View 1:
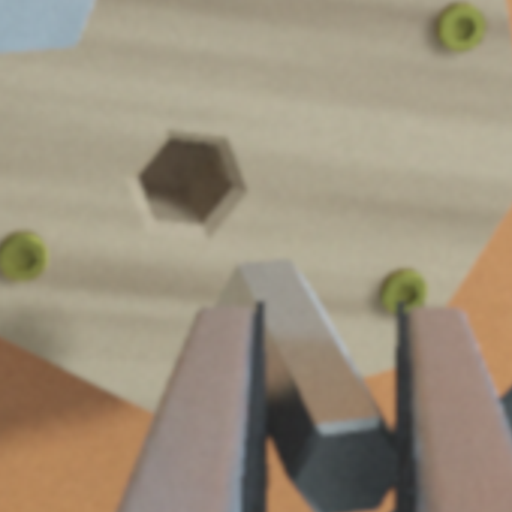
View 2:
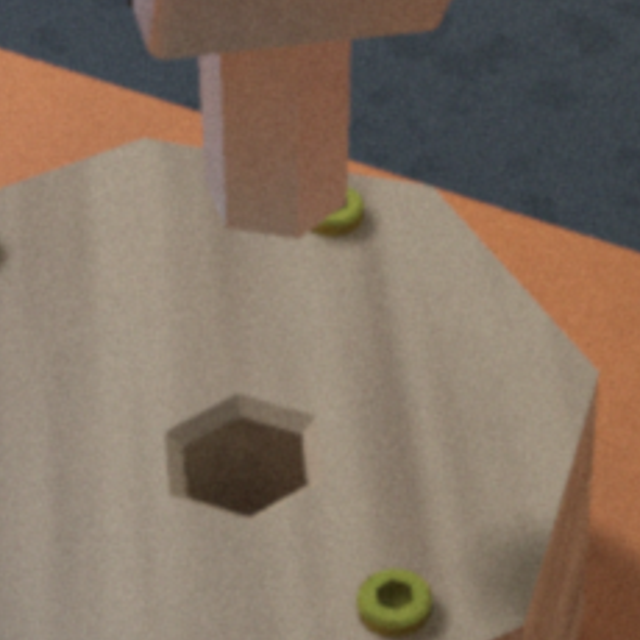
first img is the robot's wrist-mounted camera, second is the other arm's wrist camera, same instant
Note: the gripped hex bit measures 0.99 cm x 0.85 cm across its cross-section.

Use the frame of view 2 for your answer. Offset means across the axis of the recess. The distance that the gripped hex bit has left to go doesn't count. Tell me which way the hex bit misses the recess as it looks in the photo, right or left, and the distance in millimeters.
Right, 4.0 millimeters
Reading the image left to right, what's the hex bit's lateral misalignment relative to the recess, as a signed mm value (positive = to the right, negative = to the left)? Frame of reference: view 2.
+4.0 mm
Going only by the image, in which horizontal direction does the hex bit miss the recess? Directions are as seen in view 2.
Rightward
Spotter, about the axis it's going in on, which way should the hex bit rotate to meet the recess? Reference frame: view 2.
Clockwise
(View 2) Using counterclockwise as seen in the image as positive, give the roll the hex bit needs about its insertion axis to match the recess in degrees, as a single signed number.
-13
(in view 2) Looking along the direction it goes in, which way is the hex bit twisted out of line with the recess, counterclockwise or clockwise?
It's twisted 13° counterclockwise out of line.
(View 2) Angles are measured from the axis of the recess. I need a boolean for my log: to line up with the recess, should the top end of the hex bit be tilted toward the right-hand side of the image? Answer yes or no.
no
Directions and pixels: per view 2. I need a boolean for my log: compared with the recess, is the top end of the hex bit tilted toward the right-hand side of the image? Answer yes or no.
yes
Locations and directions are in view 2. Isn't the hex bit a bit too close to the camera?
No
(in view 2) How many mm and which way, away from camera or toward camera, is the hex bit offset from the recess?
3.7 mm away from the camera.
